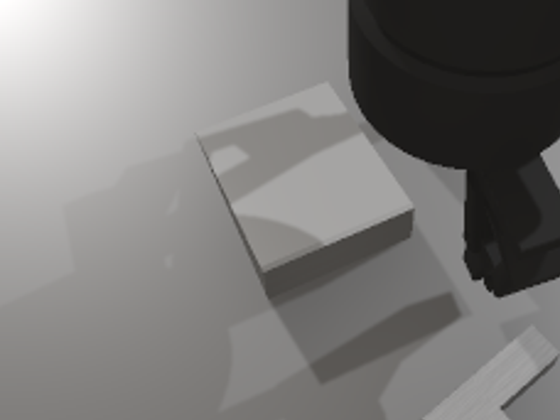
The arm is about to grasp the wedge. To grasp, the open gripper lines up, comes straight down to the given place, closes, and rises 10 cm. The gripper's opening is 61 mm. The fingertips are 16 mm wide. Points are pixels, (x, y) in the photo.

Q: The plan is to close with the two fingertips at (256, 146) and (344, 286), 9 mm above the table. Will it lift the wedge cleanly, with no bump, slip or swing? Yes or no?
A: No
